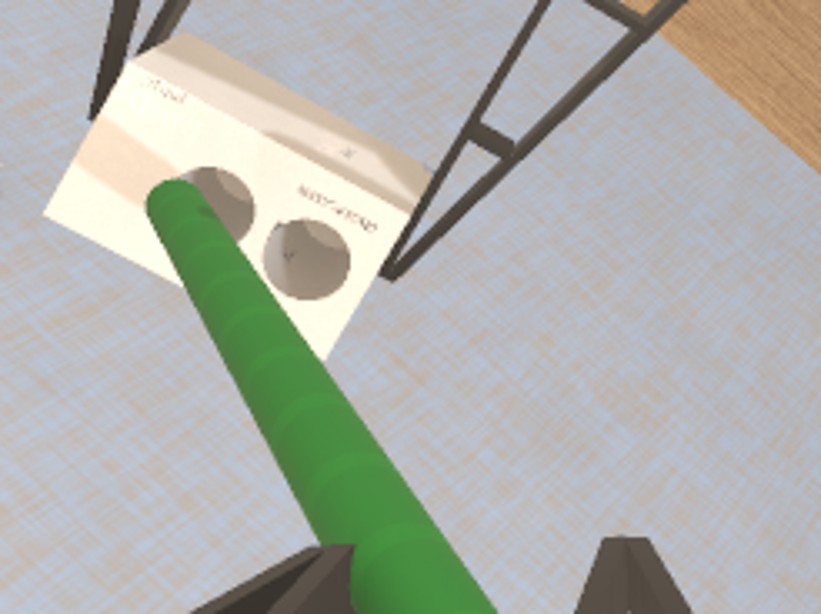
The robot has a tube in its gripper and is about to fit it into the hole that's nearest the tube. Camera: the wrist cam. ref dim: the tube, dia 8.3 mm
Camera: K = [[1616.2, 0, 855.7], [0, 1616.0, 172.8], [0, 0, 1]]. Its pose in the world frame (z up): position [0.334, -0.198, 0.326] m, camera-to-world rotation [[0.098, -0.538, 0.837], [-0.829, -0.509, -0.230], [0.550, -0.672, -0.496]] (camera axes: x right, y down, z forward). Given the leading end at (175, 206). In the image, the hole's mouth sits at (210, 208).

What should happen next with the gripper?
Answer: Swing the tube's tail end 22 degrees to the left, pivoting on its leading end. Move the tube 3.3 mm to the right and 2.2 mm toward the bottom of the picture. Then slide it straight in.

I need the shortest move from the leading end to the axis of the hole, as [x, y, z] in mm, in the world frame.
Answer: [0.0, -3.9, 0.0]

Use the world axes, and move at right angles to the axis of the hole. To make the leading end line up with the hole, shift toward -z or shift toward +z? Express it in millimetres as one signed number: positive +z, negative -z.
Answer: 0.0

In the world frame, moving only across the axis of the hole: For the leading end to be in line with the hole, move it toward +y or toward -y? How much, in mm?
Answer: 3.9 mm -y

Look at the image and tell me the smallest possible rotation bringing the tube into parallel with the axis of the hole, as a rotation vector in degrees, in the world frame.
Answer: [-7, -13, -16]

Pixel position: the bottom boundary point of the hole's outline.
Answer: (214, 250)

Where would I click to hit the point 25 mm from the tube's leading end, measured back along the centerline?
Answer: (197, 242)

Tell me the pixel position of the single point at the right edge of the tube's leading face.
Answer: (204, 202)

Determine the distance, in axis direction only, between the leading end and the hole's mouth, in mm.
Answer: 6.4

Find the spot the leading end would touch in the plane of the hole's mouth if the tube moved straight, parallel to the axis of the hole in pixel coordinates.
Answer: (186, 195)
